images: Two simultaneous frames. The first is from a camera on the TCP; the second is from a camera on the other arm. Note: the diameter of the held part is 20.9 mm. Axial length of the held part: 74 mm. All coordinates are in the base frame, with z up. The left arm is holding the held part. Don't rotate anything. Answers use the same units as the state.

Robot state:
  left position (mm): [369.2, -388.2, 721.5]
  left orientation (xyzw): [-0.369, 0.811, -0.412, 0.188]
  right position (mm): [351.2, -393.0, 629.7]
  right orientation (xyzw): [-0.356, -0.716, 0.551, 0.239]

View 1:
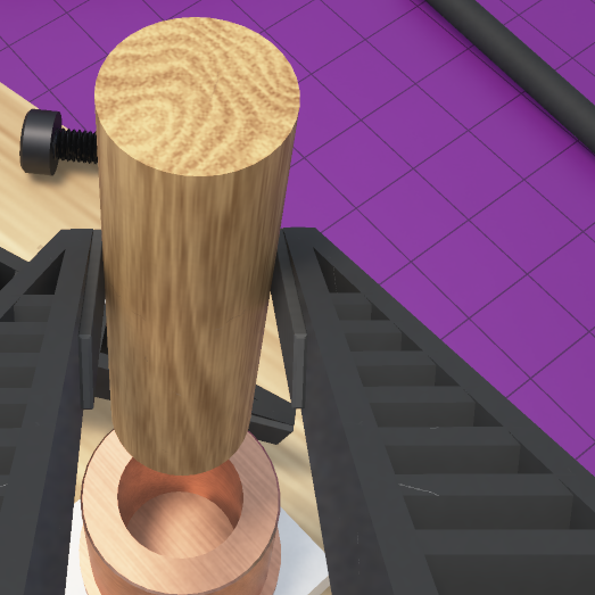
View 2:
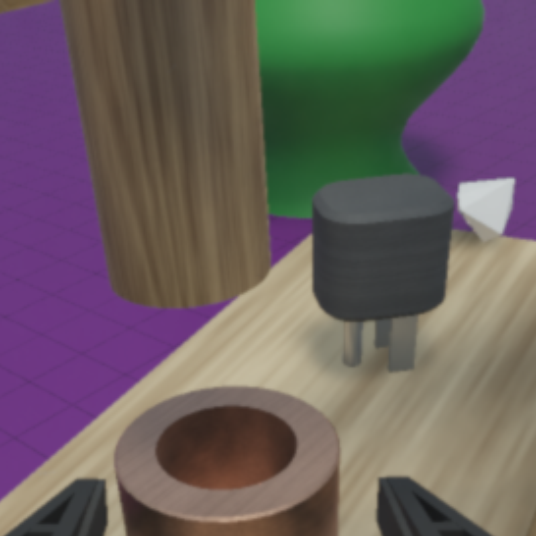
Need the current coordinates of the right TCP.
[351.2, -393.0, 629.7]
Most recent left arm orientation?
[-0.369, 0.811, -0.412, 0.188]
